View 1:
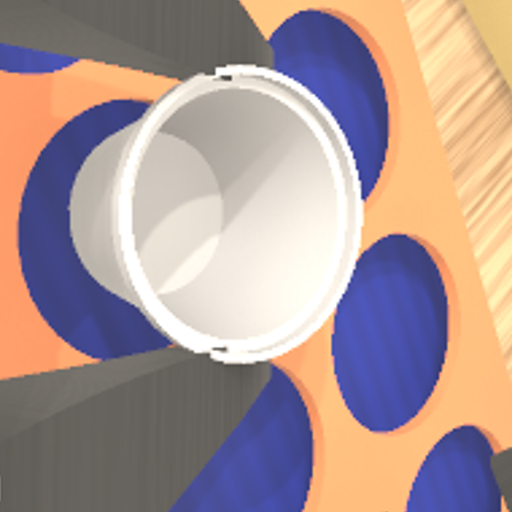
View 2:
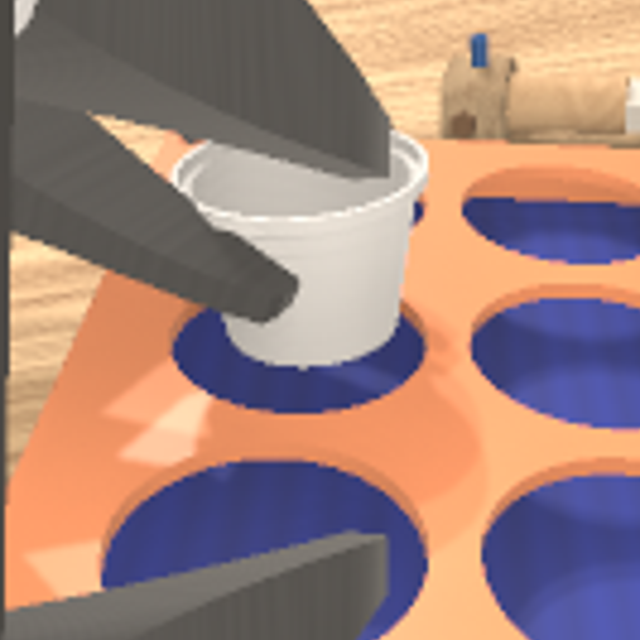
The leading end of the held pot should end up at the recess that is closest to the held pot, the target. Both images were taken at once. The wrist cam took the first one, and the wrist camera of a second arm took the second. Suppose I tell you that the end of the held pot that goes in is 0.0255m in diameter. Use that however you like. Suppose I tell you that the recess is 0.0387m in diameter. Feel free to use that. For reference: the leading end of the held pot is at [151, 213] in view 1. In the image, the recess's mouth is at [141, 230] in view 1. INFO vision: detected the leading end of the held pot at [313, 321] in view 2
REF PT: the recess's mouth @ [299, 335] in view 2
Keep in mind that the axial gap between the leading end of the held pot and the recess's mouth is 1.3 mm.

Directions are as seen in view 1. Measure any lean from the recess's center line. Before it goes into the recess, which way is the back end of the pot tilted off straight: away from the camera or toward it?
The back end is tilted 6° toward the camera.

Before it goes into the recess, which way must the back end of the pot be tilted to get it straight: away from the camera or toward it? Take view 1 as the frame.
The back end must be tilted 6° away from the camera.

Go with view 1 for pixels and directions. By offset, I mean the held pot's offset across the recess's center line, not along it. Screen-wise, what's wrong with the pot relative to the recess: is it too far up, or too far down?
It's too far up on the screen.

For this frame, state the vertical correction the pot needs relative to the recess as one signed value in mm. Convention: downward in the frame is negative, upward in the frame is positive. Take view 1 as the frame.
-3 mm

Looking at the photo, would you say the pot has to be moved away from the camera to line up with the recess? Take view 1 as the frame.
No

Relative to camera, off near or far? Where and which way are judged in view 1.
Far
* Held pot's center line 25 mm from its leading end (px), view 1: [252, 213]
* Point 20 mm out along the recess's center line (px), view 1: [229, 234]
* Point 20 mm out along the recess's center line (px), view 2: [299, 217]
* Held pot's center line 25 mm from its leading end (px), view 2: [300, 167]
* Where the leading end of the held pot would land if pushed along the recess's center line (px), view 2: [313, 329]
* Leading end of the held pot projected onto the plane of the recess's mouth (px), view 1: [146, 213]

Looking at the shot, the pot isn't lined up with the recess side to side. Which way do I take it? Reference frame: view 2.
Left

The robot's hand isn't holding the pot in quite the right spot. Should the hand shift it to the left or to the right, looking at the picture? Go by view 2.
It should shift it to the left.
